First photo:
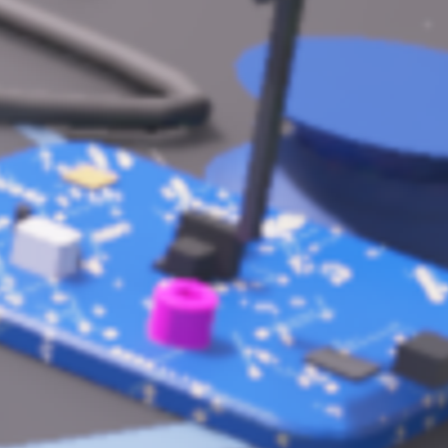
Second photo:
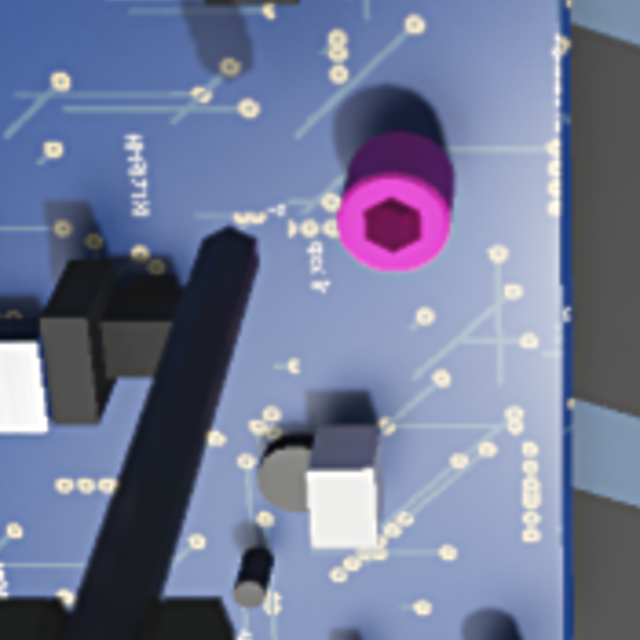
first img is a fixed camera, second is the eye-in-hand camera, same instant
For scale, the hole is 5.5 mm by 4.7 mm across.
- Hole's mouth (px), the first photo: (187, 293)
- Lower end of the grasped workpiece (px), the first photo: (248, 239)
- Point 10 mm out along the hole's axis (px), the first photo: (199, 228)
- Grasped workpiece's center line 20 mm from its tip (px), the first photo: (271, 106)
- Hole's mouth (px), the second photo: (392, 225)
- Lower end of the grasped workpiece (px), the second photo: (231, 249)
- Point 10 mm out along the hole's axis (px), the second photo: (378, 298)
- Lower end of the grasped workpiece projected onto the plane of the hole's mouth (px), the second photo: (247, 202)
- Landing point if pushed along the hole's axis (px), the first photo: (240, 281)
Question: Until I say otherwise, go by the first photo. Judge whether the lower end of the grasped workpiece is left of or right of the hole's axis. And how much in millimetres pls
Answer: 7.4 mm right
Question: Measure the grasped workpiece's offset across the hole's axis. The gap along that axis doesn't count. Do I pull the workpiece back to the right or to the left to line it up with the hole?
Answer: left
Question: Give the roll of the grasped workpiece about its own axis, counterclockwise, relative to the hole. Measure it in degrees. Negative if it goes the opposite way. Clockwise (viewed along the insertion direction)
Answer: 0
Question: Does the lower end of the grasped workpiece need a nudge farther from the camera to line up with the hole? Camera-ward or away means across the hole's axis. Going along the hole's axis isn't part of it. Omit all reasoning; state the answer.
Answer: No
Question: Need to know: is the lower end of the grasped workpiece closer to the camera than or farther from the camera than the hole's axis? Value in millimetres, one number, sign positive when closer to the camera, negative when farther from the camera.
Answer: -9.1
